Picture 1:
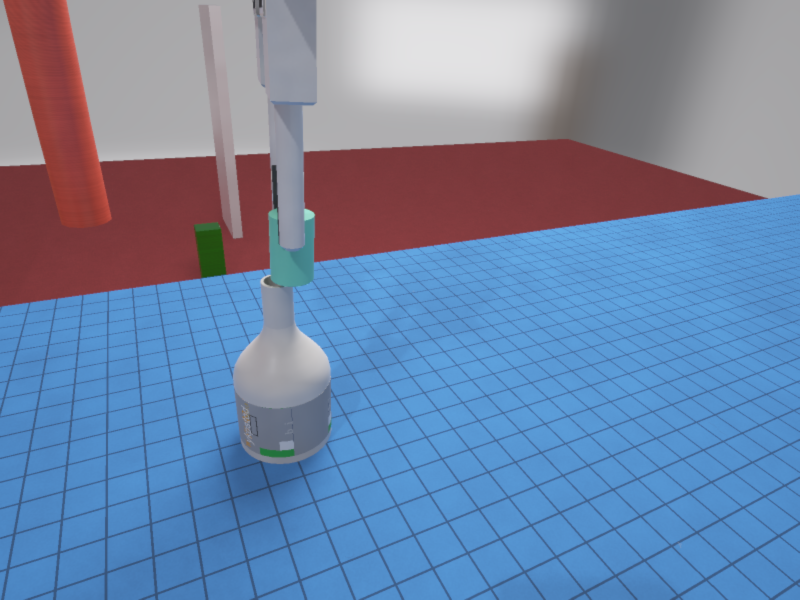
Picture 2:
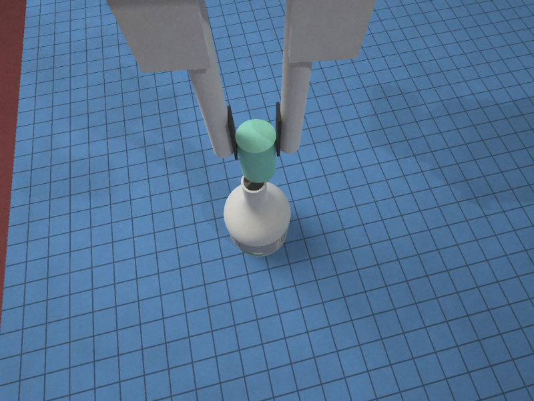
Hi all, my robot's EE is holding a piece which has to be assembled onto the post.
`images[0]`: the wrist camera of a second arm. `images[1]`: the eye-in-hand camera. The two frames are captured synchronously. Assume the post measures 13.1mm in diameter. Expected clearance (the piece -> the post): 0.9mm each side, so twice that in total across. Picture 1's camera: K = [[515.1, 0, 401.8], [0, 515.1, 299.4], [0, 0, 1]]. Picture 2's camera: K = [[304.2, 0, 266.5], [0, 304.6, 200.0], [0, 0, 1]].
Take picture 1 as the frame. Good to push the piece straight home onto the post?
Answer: Not yet. Swing the piece's top 2° left, pivoting on its leading end. Move the piece 6.5 mm left and 2.5 mm away from the camera. Then guide it straight on.
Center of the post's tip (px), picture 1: (276, 280)
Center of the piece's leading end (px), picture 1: (292, 277)
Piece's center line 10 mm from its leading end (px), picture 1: (292, 255)
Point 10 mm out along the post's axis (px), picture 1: (275, 258)
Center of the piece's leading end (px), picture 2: (258, 167)
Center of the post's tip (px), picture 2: (253, 181)
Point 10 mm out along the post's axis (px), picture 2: (252, 172)
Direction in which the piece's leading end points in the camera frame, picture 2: [0.02, 0.41, 0.91]
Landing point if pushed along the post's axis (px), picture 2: (258, 169)
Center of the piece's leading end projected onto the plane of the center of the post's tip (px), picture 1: (292, 282)

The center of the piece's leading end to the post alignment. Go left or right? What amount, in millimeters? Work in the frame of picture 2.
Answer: Left, 3.1 mm

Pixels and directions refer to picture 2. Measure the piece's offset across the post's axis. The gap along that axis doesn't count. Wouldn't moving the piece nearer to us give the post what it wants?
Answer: Yes

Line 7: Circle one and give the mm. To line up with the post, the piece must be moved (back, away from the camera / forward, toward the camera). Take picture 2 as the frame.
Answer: Forward, toward the camera, 6.2 mm
